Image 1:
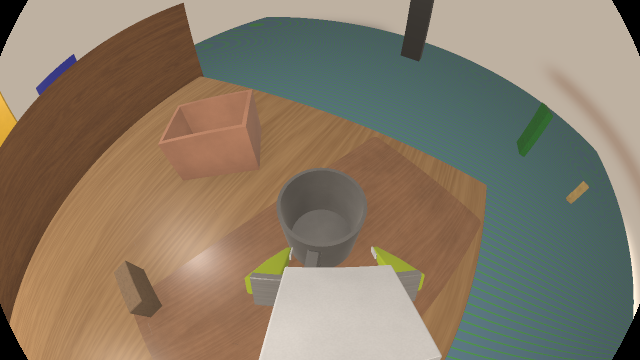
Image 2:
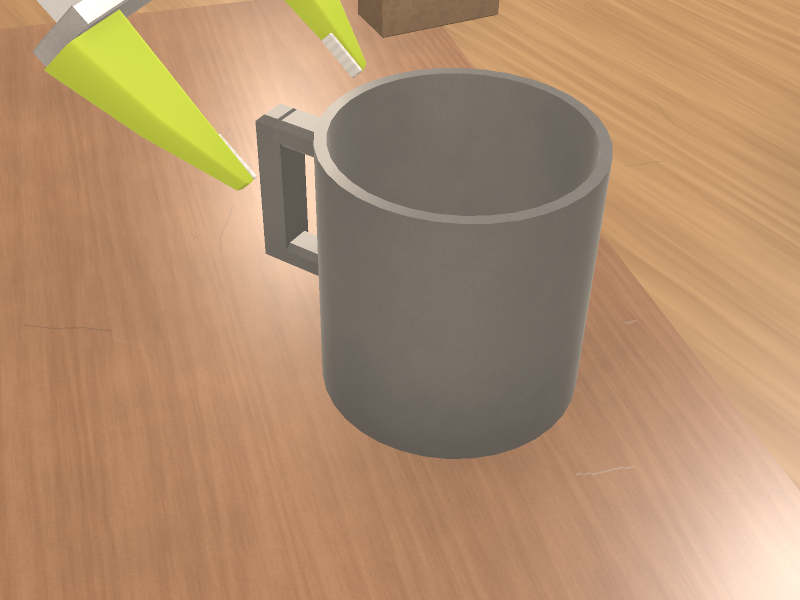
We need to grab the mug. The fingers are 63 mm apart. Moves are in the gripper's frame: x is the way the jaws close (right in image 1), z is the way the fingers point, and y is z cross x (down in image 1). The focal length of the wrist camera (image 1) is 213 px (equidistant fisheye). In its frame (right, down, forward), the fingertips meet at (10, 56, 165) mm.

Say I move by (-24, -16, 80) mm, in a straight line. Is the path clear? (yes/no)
no

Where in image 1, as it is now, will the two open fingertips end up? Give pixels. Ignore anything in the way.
(281, 204) and (336, 204)

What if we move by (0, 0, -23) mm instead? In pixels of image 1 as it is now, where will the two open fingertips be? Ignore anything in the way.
(289, 263) and (377, 262)

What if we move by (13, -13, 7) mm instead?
(310, 232) and (385, 231)

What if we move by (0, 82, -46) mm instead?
(293, 356) and (370, 355)

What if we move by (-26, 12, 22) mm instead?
(268, 249) and (336, 250)

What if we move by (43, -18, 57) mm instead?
(341, 208) and (398, 207)

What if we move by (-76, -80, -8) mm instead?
(194, 150) and (270, 148)

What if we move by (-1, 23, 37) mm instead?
(297, 252) and (360, 252)
